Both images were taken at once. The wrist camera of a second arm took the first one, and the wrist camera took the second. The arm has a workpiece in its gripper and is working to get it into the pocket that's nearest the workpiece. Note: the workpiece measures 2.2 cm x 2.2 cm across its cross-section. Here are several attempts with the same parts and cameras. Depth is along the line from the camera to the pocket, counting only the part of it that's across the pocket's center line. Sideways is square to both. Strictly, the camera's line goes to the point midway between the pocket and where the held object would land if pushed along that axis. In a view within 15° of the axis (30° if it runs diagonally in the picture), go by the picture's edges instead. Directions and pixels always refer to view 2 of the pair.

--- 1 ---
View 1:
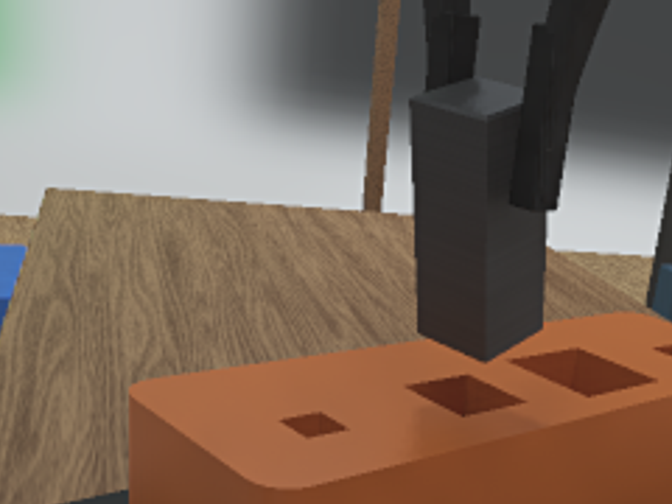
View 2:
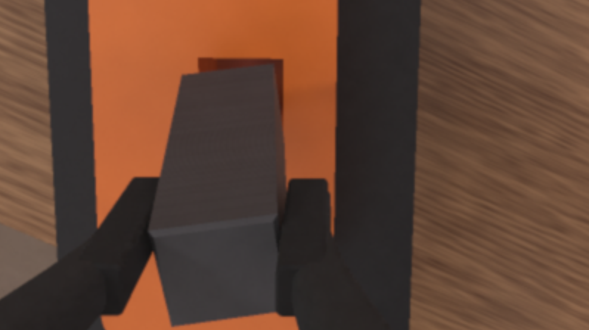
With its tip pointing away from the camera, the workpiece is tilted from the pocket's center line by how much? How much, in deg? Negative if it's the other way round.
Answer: -11

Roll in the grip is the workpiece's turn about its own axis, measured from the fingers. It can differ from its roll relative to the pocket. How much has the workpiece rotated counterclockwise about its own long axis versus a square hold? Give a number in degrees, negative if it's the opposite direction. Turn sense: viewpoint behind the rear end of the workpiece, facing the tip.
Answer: +6

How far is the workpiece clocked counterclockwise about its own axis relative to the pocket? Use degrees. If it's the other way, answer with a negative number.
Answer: +7

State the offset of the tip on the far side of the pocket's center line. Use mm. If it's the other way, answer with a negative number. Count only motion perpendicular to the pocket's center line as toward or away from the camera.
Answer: -2.3

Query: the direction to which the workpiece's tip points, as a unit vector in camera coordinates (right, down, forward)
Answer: [-0.10, -0.40, 0.91]

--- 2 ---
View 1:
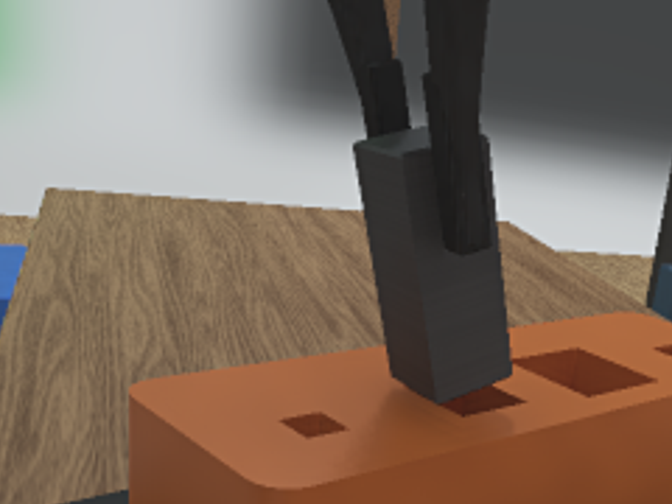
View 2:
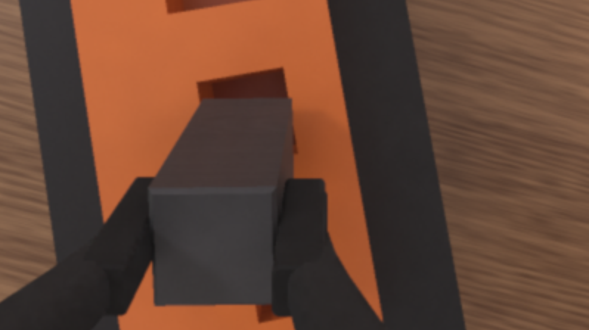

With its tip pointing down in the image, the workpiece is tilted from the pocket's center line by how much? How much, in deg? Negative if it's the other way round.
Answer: -15

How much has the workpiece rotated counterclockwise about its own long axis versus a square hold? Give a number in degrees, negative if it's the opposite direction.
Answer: +1

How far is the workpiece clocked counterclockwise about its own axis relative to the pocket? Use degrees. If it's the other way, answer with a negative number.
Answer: -9

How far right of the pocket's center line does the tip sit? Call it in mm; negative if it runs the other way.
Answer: +0.9

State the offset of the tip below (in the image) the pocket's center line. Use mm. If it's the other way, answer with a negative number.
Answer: +5.3

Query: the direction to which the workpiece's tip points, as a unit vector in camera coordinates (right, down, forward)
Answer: [-0.02, -0.17, 0.99]
